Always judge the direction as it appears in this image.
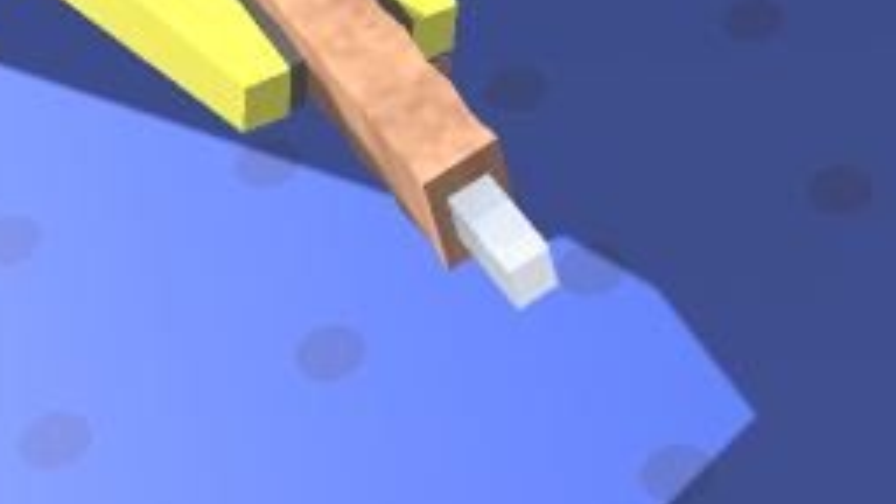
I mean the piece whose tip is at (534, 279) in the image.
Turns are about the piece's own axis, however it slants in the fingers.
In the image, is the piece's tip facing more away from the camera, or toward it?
toward
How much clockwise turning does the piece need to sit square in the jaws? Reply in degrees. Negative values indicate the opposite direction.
15
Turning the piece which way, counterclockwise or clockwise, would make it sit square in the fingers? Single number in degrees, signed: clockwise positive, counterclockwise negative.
15
